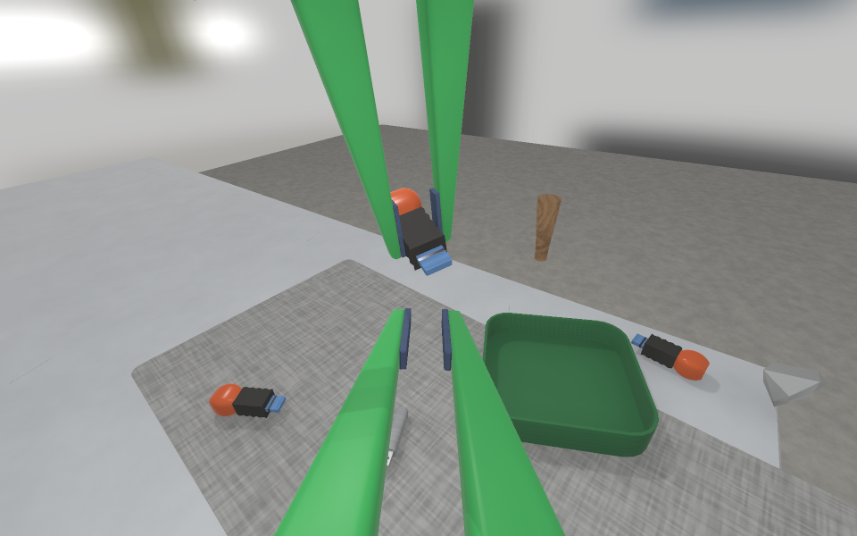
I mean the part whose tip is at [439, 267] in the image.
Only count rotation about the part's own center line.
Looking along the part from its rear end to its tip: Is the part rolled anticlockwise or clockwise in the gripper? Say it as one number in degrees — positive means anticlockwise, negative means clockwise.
-6
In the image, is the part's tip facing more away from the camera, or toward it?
Toward
